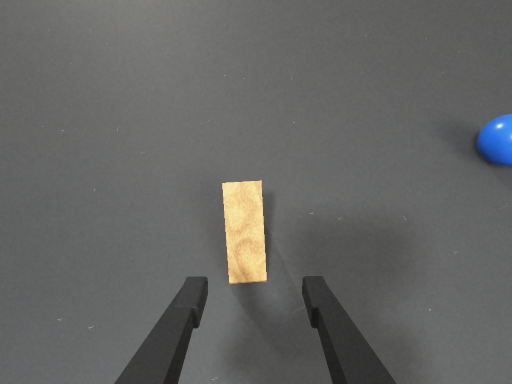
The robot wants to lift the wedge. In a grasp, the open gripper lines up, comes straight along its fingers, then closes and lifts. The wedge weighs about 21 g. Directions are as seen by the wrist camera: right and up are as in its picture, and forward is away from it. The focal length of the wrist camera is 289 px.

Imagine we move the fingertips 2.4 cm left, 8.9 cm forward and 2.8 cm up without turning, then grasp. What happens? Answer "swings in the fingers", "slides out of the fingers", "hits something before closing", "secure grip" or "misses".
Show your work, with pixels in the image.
Open fingertips: [196, 210] and [252, 210]
Their height above the table: 1.2 cm
Way in: a finger hits the wedge at [253, 227].
Answer: hits something before closing
